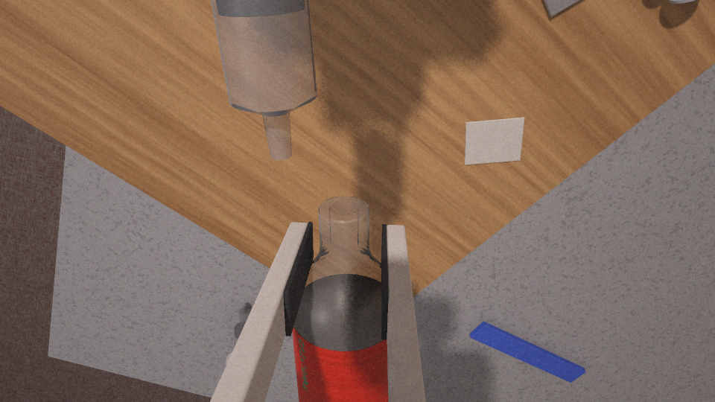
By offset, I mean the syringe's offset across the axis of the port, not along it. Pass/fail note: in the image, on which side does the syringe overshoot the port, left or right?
Left
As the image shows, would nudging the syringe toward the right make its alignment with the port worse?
No
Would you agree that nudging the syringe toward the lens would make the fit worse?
Yes
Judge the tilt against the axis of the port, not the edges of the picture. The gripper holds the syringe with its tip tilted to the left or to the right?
The tip is tilted to the right.
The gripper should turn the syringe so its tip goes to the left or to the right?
So the tip goes to the left.
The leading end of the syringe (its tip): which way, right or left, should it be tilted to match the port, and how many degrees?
Left, 2°
